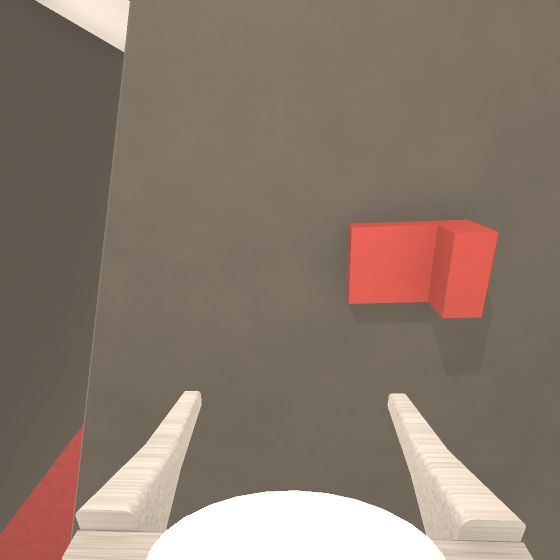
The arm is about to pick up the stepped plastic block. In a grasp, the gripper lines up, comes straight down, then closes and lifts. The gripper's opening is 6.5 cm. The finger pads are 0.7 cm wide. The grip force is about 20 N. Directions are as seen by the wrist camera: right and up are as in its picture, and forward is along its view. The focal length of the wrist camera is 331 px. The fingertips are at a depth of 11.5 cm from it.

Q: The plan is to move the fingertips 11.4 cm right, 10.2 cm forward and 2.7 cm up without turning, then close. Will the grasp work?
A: Yes.

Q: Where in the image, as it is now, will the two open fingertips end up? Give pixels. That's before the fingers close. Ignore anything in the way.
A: [410, 301] and [511, 301]

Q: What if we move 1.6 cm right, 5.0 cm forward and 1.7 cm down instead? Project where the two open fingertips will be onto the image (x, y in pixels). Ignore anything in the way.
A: [256, 395] and [387, 397]

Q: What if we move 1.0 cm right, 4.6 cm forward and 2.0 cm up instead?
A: [244, 323] and [378, 323]

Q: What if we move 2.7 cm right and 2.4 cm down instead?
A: [278, 467] and [467, 471]

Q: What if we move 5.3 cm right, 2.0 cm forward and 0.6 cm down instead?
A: [342, 394] and [504, 396]
